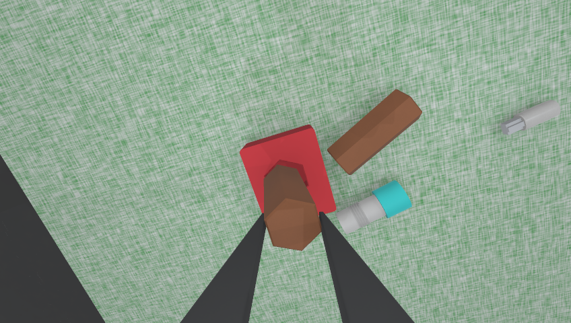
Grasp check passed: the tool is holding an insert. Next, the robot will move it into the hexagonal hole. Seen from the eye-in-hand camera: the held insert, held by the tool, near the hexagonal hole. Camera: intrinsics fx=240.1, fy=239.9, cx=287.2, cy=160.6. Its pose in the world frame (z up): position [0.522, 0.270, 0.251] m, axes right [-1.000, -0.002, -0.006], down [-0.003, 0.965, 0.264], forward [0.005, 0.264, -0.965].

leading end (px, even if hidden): [282, 182]
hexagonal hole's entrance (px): [286, 180]
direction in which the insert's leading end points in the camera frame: [-0.10, -0.23, 0.97]
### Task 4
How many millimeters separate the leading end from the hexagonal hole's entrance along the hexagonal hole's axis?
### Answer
Hard to tell at this size: roughly 1 to 26 mm. A closer look would help.
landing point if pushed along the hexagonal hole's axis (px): [283, 180]
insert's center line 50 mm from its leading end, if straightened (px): [281, 205]
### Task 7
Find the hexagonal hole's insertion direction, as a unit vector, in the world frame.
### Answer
[0.00, 0.00, -1.00]
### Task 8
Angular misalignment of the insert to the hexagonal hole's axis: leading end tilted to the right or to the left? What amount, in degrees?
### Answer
left, 6 deg
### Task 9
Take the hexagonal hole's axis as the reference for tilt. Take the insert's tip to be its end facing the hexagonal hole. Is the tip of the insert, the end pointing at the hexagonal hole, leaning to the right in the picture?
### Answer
No
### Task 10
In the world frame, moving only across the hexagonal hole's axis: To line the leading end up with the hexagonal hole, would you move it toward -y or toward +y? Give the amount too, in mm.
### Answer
0 mm
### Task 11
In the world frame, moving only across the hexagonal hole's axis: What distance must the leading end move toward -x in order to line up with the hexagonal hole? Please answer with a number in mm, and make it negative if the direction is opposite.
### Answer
4
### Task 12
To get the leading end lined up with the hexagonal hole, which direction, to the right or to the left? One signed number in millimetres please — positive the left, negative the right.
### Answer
-4
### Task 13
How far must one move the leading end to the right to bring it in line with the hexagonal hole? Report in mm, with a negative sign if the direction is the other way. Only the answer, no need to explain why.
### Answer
4
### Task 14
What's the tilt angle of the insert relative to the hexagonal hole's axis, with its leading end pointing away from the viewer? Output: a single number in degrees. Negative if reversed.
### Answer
2
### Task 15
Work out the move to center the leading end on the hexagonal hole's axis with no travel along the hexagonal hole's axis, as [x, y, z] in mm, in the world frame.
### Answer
[-3.6, 0.2, 0.0]
